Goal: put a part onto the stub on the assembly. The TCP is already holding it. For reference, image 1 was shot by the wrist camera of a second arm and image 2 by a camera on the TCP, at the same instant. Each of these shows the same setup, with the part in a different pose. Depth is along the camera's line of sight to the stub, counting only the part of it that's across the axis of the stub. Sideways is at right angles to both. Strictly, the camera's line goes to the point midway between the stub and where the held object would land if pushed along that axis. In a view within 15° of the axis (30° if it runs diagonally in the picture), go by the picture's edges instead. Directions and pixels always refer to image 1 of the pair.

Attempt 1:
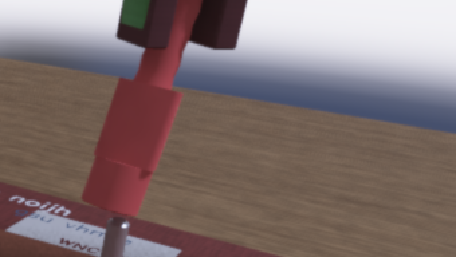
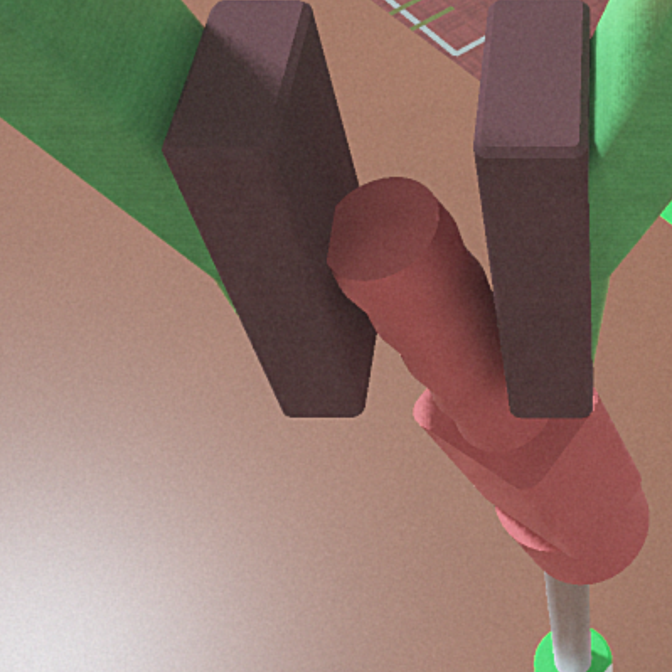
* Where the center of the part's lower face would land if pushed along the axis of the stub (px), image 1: [106, 217]
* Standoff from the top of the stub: 3 mm

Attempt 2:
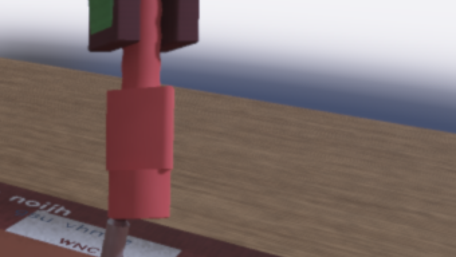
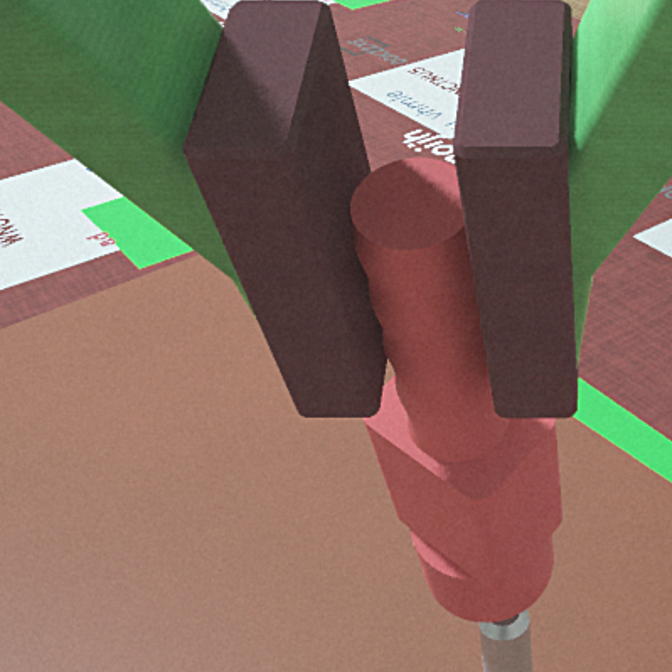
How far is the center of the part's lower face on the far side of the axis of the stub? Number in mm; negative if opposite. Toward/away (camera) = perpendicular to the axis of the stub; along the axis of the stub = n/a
-4
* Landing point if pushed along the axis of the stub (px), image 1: [136, 227]
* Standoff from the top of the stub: 3 mm

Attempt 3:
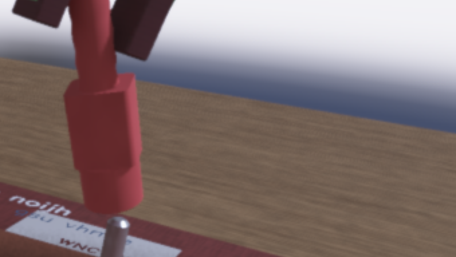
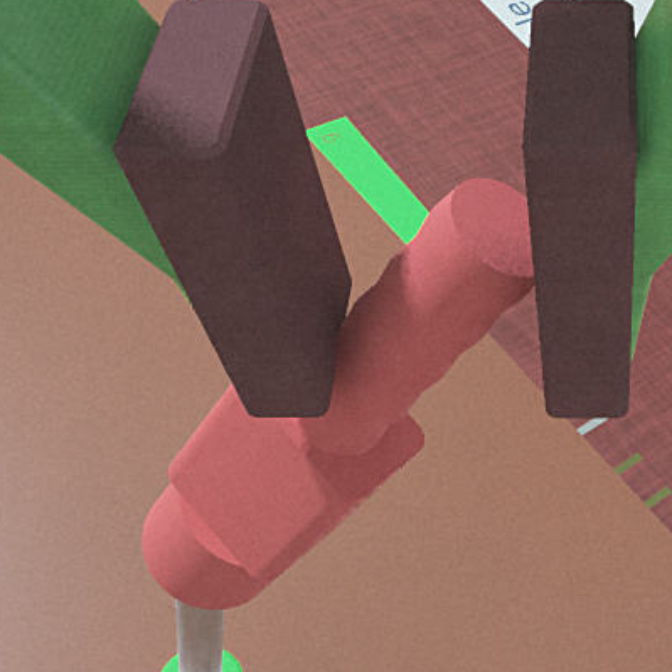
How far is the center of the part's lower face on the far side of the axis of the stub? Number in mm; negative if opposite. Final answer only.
1
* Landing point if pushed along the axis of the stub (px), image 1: [109, 216]
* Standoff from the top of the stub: 5 mm

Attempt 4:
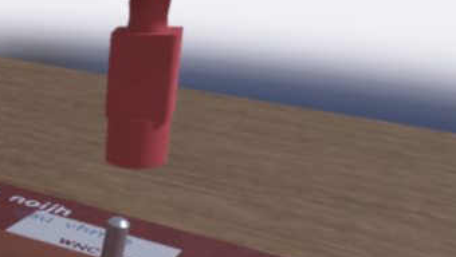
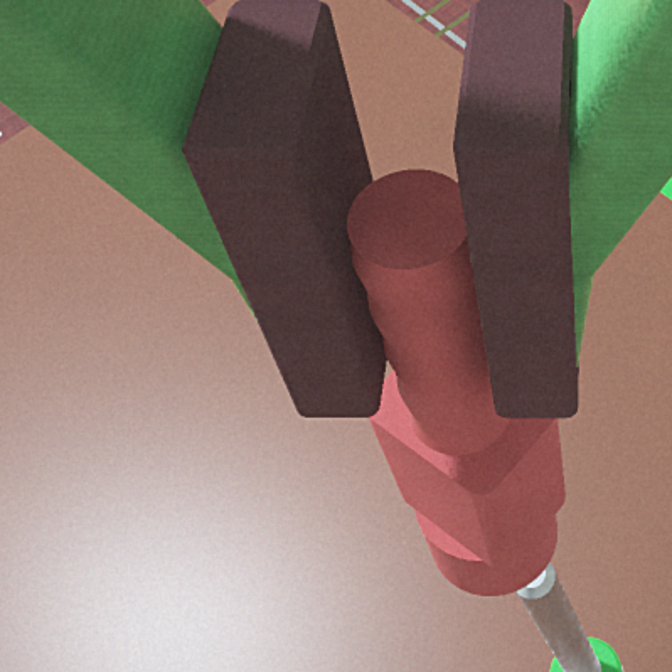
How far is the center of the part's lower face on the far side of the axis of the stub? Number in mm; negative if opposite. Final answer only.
1
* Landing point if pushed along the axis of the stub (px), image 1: [122, 217]
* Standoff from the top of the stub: 17 mm

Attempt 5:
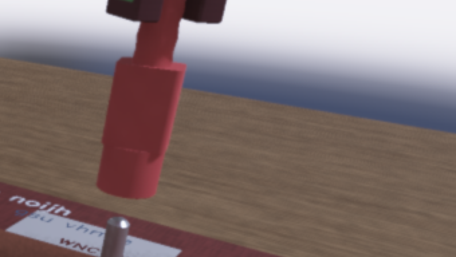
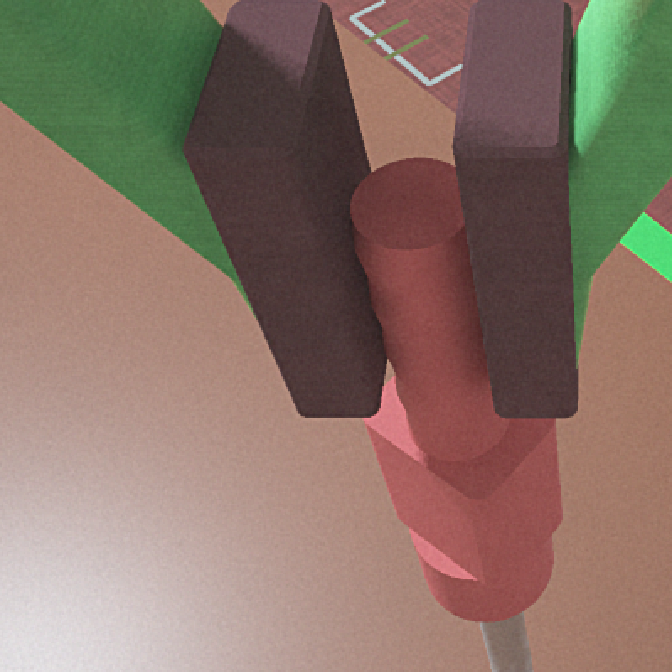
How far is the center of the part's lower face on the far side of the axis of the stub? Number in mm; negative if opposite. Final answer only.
0
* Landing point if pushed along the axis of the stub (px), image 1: [119, 219]
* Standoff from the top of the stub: 9 mm

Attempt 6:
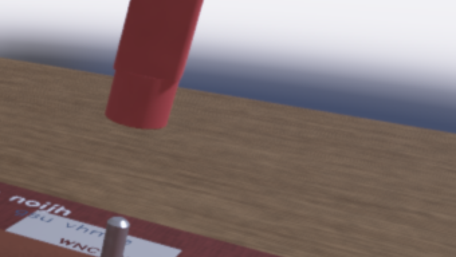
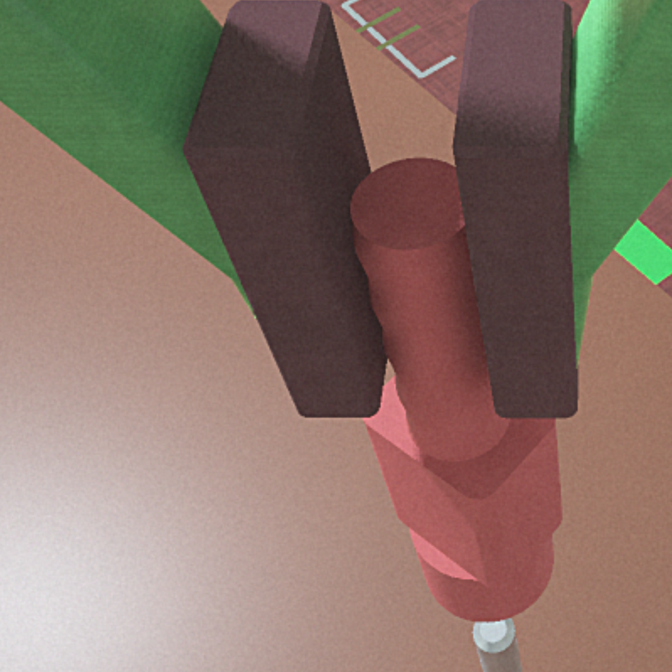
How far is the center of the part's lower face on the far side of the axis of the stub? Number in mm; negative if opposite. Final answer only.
-1
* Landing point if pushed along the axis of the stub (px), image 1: [114, 219]
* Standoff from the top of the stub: 28 mm
